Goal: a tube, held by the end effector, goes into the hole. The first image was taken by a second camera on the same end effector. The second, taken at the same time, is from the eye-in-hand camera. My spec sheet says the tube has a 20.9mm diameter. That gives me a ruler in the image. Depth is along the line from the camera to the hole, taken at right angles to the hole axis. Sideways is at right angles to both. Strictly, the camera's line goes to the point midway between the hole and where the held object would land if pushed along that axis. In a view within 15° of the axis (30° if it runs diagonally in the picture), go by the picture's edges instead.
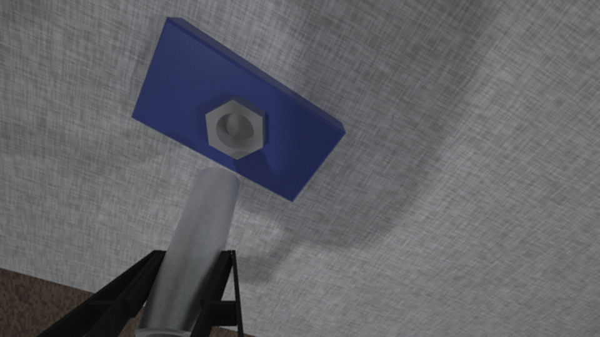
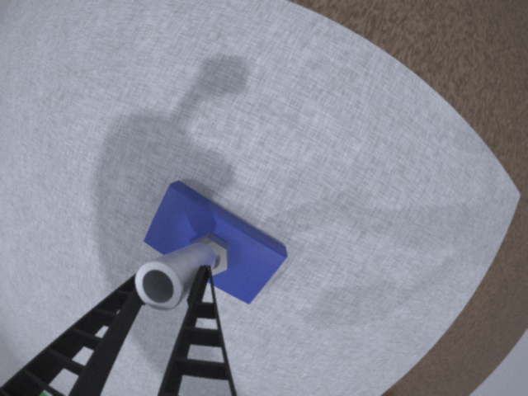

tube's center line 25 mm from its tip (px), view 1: (204, 225)
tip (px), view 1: (218, 182)

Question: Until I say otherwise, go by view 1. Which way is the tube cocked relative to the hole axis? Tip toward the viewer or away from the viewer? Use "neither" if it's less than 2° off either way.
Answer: toward

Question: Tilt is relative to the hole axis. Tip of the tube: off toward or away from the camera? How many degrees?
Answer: Toward, 15°
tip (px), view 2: (200, 258)
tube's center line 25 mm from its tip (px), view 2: (188, 265)
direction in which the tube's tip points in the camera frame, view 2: [-0.02, 0.09, 1.00]
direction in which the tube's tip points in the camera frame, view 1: [0.02, -0.71, 0.70]

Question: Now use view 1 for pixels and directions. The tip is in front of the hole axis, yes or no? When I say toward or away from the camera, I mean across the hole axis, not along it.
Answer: no

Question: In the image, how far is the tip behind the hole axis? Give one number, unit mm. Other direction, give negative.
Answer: 15
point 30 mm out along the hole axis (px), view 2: (197, 278)
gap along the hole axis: 30 mm
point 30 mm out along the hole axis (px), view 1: (220, 153)
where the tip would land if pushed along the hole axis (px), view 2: (209, 240)

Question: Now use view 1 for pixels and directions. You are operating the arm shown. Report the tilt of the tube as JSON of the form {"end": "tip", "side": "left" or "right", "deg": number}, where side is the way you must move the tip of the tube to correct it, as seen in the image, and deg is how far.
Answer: {"end": "tip", "side": "right", "deg": 8}
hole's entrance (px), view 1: (235, 131)
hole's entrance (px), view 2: (207, 258)
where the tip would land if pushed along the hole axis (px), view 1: (232, 156)
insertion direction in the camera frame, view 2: [0.00, -0.21, 0.98]
